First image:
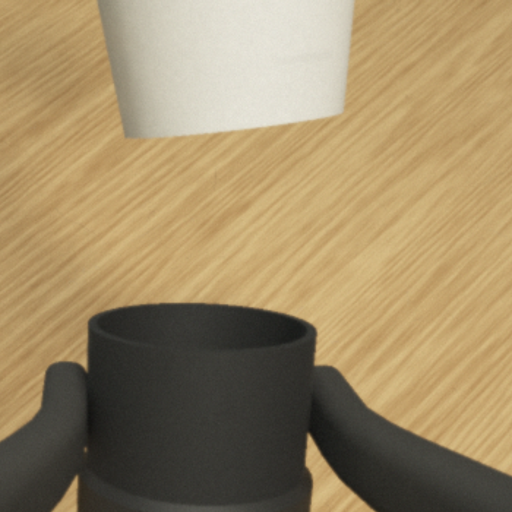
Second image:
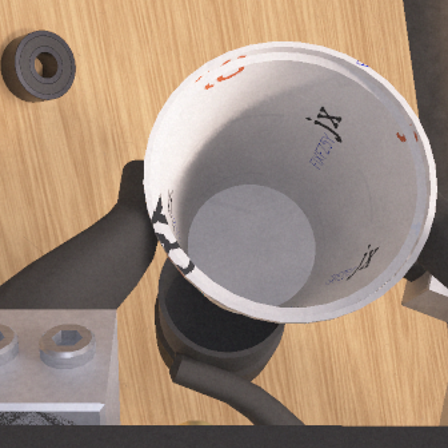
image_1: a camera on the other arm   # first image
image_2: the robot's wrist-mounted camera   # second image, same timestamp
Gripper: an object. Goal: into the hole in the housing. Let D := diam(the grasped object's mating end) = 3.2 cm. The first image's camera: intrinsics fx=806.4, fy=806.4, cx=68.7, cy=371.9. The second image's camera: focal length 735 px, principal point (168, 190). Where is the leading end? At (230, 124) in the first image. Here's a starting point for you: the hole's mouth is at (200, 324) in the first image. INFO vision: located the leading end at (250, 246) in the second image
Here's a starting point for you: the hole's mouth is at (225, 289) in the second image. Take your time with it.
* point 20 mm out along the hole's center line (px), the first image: (206, 200)
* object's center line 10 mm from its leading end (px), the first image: (227, 53)
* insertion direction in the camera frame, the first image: [0.00, 0.96, 0.27]
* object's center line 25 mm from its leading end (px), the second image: (264, 221)
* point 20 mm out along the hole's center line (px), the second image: (231, 267)
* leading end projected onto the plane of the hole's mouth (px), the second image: (239, 284)
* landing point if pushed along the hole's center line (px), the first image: (219, 328)
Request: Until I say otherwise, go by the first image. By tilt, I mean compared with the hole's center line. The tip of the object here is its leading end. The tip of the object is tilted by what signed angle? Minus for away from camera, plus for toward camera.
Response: -3.8°
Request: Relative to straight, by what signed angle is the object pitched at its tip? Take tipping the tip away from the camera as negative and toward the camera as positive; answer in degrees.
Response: -3.8°
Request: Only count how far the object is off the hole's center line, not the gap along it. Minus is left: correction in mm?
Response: -3.1 mm
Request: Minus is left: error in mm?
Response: 3.1 mm
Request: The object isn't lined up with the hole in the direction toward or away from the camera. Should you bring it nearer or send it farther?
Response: Farther
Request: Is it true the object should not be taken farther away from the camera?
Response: No
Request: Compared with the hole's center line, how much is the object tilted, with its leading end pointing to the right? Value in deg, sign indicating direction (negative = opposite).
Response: +6.6
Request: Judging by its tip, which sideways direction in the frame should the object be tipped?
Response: Left
